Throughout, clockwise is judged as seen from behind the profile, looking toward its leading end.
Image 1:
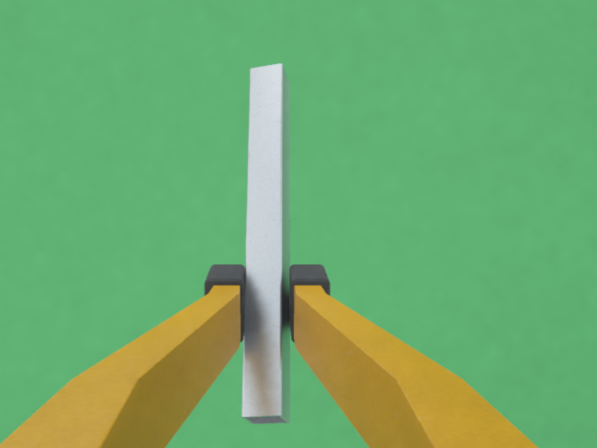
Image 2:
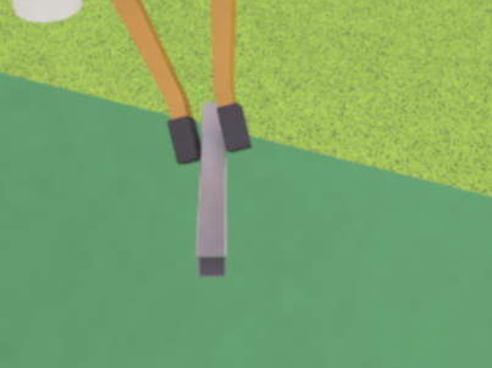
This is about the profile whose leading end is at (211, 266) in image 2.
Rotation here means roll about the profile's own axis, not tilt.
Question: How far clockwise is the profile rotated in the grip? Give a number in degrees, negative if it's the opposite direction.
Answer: -14.8
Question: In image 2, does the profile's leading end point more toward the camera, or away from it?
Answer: toward
